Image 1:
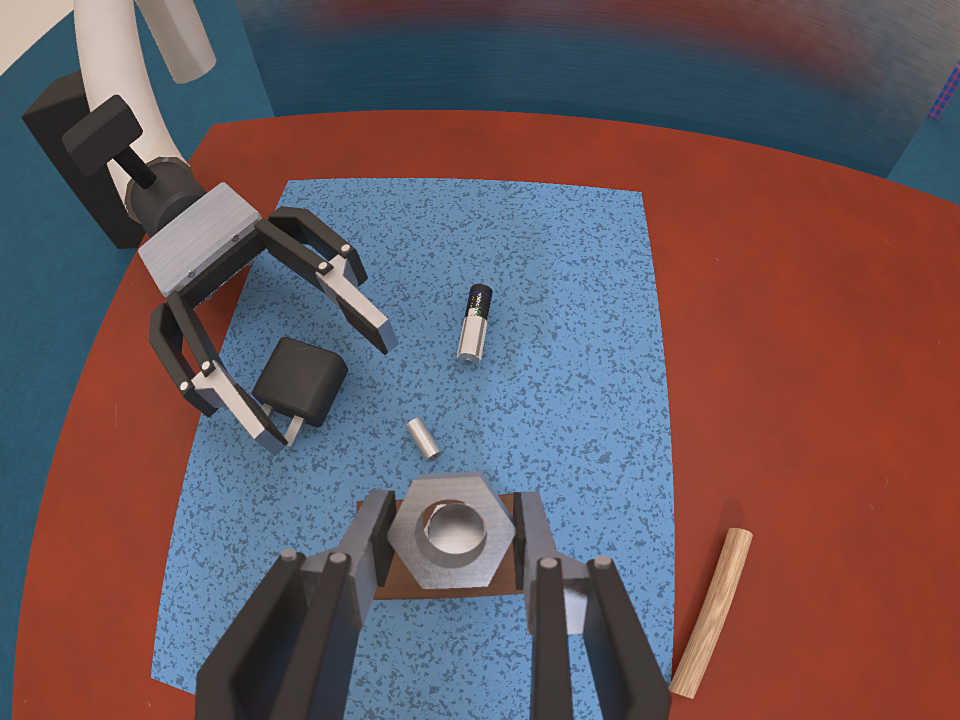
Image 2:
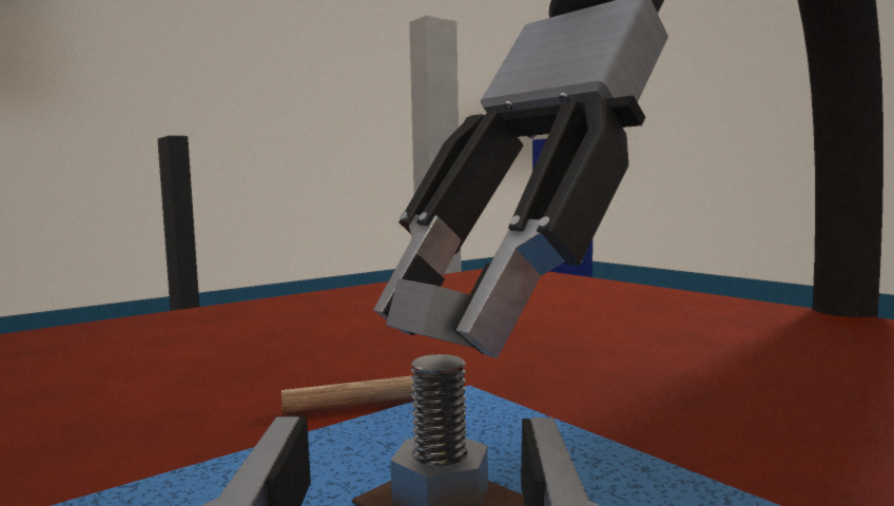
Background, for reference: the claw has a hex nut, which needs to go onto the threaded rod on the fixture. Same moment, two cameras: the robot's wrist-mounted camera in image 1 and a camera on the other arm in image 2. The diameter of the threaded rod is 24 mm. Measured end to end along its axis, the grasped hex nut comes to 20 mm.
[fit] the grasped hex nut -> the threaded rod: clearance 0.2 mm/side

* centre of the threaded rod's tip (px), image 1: [456, 530]
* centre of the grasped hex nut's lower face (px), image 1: [454, 522]
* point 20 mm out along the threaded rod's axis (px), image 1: [453, 522]
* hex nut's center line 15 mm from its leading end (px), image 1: [451, 531]
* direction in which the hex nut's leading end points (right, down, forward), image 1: [0.02, 0.13, 0.99]
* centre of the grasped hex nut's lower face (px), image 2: [435, 337]
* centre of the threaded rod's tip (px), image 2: [438, 361]
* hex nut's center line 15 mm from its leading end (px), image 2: [443, 303]
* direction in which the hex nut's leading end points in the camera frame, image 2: [-0.24, 0.96, -0.12]
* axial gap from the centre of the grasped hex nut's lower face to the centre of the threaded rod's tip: 11 mm
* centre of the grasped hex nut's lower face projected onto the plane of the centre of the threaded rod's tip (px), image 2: [435, 362]
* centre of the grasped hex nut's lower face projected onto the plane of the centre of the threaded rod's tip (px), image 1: [456, 527]

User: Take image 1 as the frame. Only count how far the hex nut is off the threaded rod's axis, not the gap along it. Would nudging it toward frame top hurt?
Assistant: Yes

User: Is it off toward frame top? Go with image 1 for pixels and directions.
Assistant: Yes

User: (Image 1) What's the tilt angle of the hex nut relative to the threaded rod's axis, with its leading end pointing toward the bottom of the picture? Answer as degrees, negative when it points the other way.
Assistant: -20

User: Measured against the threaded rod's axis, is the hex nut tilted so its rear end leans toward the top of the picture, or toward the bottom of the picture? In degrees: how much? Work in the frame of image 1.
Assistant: 20 deg down
